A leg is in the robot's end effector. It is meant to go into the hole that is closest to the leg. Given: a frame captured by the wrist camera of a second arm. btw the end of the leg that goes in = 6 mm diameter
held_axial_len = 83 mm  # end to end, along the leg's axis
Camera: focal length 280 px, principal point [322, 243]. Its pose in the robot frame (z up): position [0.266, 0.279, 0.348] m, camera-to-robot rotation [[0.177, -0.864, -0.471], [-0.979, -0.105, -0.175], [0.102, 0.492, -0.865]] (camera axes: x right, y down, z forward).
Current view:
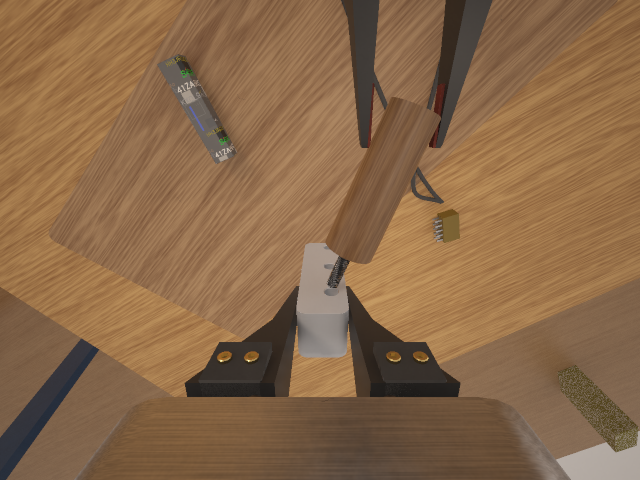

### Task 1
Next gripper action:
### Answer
Tilt the leg's rear end 21° left, pivoting on its tip. Then slide it straight in.
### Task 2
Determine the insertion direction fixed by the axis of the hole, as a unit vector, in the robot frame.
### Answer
[-0.98, -0.17, 0.10]
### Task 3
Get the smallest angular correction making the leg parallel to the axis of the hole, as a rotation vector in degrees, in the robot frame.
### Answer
[2, 3, 21]
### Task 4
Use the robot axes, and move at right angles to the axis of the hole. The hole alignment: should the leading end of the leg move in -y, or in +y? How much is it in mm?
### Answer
+y, 0.2 mm
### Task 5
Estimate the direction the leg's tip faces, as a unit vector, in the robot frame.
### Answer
[-0.98, 0.20, 0.05]
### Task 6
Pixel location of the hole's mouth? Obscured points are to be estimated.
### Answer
[331, 291]
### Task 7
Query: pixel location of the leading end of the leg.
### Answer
[331, 285]
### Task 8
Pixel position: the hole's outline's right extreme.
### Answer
[338, 291]
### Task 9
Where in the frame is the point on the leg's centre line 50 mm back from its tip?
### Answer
[376, 190]
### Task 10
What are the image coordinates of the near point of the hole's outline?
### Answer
[331, 295]
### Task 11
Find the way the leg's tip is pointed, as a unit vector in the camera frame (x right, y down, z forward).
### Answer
[-0.36, 0.85, 0.38]
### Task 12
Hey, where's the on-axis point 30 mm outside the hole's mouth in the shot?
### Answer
[332, 234]
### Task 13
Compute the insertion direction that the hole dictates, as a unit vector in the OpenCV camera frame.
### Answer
[0.00, 0.92, 0.40]
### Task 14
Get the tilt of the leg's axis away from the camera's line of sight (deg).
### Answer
61°
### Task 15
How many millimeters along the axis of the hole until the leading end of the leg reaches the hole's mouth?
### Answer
3.5 mm
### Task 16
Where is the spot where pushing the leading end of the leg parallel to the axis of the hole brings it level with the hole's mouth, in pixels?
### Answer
[331, 291]
